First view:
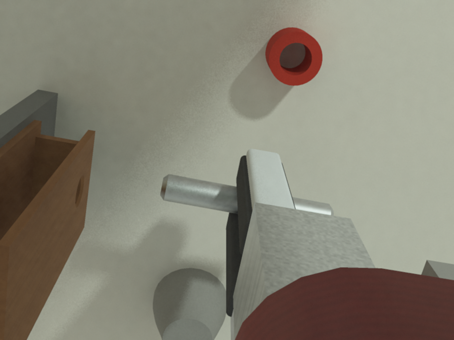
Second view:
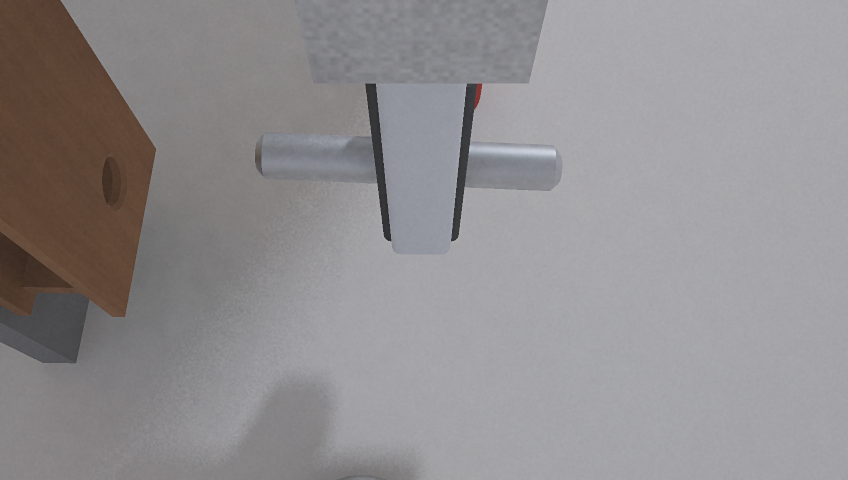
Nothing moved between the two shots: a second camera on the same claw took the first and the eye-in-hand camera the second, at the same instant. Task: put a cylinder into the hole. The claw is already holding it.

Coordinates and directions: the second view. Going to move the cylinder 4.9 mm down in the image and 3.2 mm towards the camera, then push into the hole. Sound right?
Yes. It's already straight, so go ahead.

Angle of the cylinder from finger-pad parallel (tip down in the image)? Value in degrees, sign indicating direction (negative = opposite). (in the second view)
-2

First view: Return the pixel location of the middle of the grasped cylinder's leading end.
(161, 186)

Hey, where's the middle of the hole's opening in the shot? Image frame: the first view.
(79, 191)

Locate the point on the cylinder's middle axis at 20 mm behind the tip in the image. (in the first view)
(228, 198)

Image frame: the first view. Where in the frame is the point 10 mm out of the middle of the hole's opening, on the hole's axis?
(113, 197)

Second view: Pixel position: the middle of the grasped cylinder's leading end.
(258, 155)

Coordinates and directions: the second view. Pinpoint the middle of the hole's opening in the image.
(115, 181)

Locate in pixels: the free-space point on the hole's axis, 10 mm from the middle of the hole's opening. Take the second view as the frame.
(174, 182)

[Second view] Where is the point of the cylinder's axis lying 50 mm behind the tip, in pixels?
(547, 168)

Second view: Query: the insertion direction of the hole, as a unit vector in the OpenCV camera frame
[-1.00, -0.02, -0.01]

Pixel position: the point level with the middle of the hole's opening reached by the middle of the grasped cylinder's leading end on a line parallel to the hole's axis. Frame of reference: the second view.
(122, 152)

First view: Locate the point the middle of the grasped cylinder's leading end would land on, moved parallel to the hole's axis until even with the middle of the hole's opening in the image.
(82, 172)
